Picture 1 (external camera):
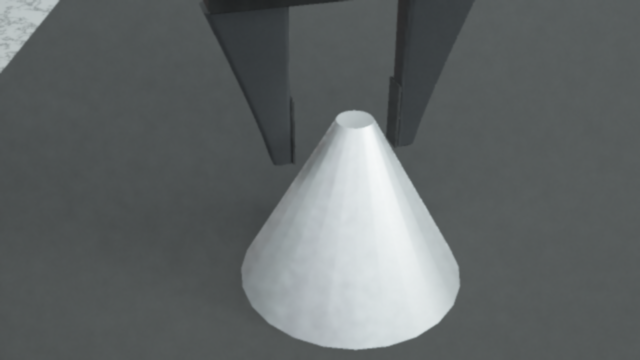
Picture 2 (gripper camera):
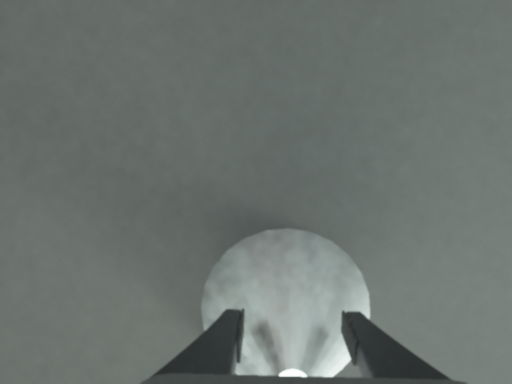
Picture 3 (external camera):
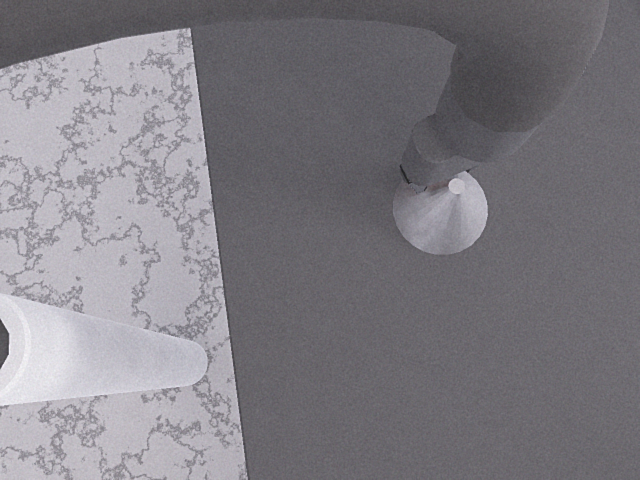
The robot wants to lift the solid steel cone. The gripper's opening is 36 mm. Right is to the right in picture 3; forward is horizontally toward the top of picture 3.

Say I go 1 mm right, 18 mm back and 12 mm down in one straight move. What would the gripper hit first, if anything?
The solid steel cone
